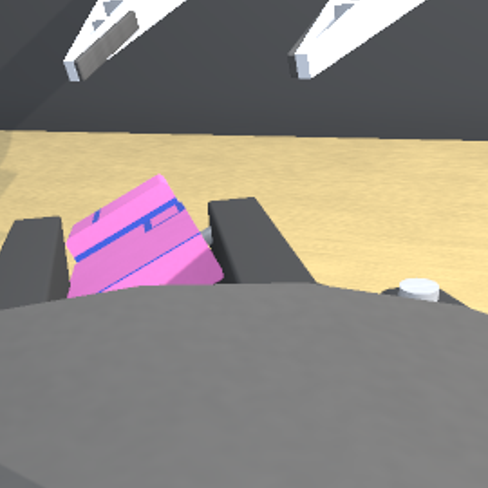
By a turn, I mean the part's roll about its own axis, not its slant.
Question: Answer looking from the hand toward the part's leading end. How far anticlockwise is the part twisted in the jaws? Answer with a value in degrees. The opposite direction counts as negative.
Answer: +26
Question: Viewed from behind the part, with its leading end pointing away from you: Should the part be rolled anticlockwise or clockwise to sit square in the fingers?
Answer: Clockwise
